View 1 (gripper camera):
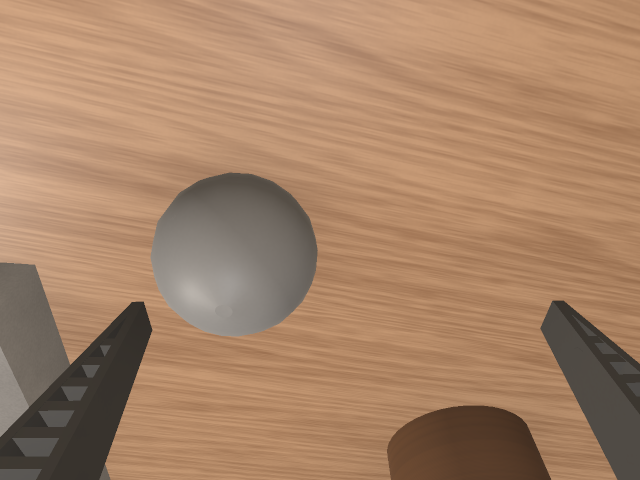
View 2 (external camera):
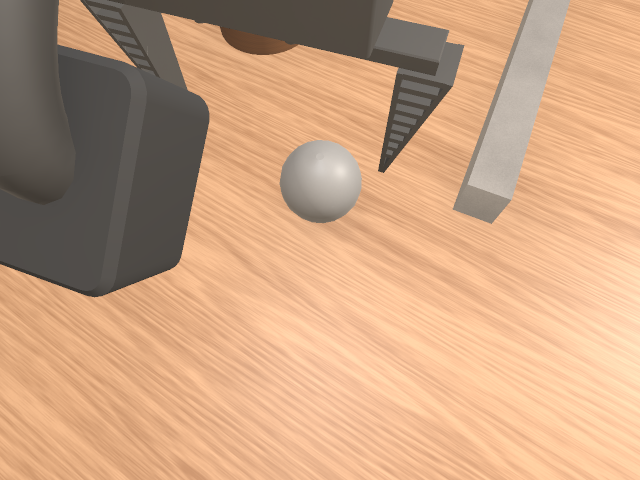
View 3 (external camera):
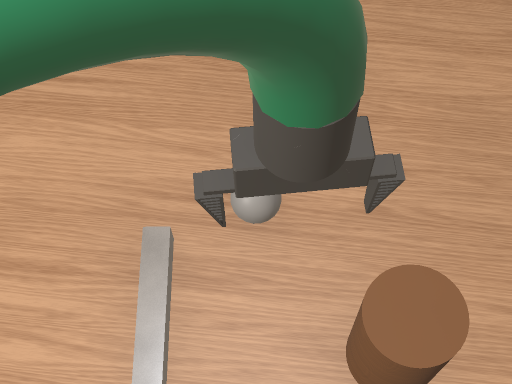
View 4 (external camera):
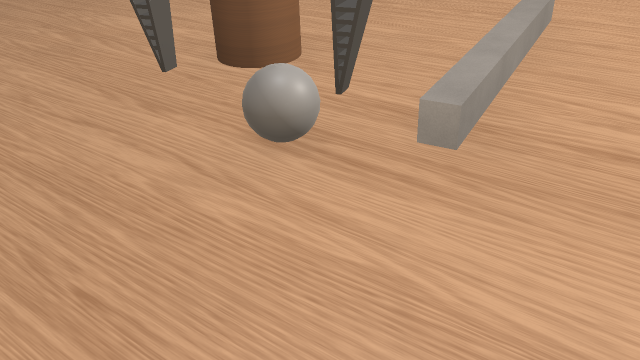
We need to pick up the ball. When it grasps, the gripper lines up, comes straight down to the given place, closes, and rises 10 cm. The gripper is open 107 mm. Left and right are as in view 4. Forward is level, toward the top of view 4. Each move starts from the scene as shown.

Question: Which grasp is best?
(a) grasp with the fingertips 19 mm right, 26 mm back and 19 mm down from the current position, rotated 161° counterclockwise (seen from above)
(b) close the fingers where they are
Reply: (a)

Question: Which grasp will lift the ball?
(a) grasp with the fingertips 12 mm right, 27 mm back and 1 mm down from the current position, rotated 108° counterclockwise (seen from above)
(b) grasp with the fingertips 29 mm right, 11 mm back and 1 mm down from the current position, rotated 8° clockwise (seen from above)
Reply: (a)

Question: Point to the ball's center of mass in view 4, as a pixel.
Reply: [281, 103]

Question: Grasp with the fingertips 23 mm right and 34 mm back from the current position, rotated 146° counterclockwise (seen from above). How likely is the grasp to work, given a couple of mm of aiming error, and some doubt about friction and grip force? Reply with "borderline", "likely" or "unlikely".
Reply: likely

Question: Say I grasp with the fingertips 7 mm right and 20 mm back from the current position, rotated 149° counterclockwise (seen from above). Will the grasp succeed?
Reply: Yes.

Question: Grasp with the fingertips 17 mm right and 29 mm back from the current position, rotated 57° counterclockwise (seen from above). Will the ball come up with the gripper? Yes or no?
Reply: Yes
